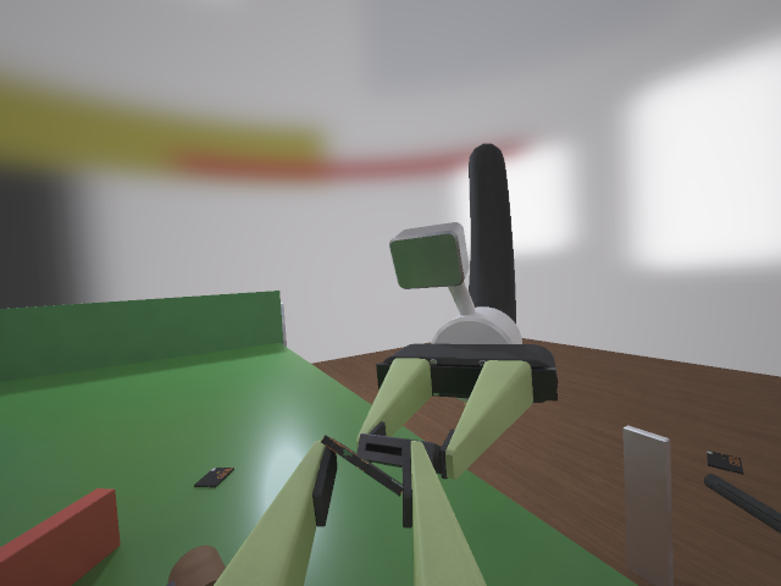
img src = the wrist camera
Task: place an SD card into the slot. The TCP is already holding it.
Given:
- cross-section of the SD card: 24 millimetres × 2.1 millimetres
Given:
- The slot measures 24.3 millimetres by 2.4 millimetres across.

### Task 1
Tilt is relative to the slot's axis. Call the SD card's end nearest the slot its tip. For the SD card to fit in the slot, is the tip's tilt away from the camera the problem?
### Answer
Yes
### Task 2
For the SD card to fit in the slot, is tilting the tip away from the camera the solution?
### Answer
No
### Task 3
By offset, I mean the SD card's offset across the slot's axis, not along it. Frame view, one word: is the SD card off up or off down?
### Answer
down
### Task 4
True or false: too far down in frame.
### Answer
True
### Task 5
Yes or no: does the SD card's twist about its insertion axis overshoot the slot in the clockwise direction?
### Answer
Yes
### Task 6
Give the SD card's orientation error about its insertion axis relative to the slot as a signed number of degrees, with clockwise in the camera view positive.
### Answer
22°
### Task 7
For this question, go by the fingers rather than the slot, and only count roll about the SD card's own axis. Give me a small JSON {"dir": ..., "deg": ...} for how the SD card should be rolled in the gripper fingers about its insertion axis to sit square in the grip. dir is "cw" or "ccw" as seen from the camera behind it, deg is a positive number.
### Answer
{"dir": "ccw", "deg": 30}
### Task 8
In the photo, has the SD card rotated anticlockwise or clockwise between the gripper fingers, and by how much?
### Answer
It has rotated 30° clockwise between the fingers.
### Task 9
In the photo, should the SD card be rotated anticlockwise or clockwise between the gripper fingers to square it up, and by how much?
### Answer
It should be rotated 30° anticlockwise between the fingers.
